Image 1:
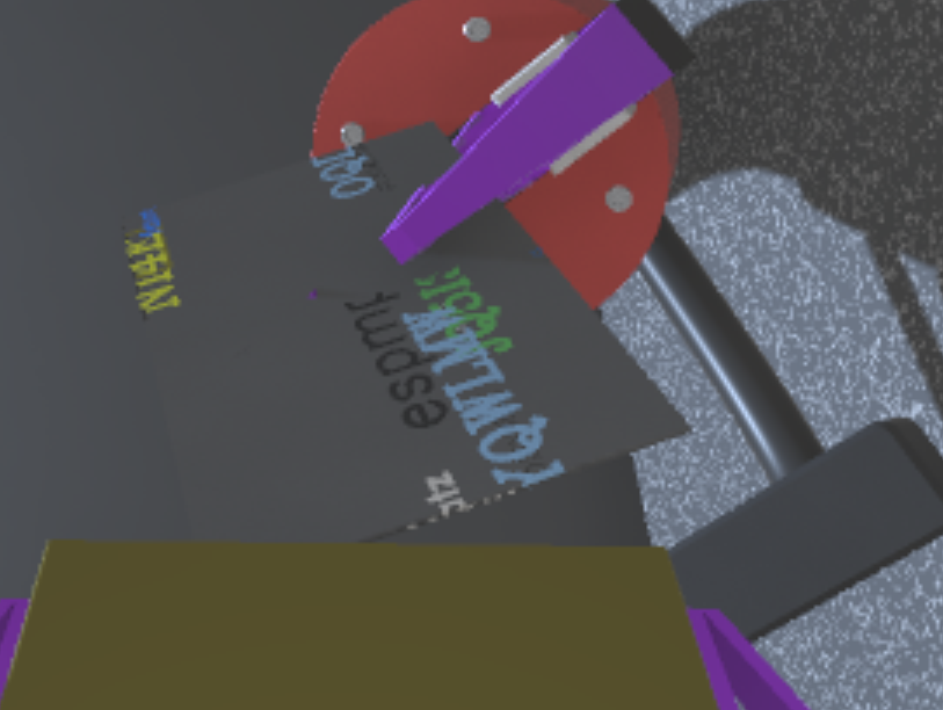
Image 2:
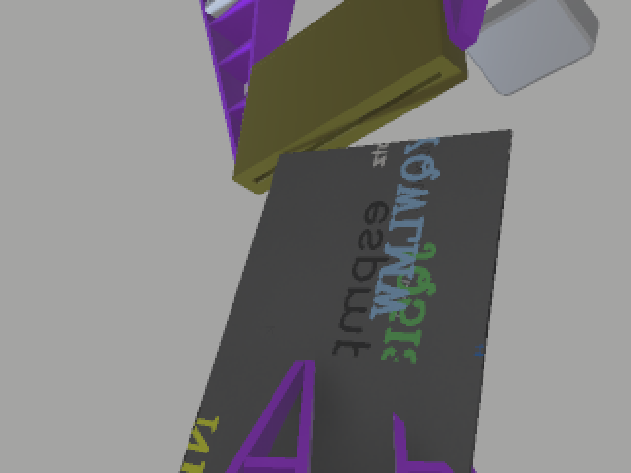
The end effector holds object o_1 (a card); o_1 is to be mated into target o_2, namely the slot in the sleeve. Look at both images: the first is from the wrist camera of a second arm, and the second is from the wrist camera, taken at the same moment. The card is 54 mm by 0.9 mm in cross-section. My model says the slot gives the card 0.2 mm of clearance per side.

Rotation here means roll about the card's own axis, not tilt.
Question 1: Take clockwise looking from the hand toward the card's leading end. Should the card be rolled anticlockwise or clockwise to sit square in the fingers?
clockwise

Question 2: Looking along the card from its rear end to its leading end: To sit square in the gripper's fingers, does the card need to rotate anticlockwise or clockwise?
clockwise

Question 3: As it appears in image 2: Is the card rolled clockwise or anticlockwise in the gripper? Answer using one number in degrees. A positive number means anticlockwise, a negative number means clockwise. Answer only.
32
